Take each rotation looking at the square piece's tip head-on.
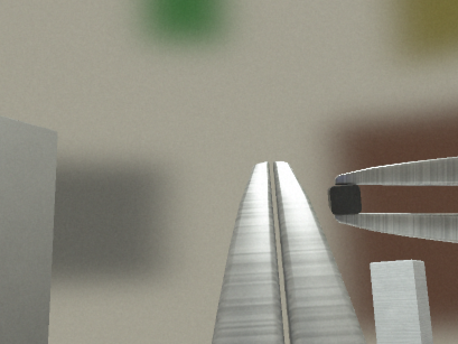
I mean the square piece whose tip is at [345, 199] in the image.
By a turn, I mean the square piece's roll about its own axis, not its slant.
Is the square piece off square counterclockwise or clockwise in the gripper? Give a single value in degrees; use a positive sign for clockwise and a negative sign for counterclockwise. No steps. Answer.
-5
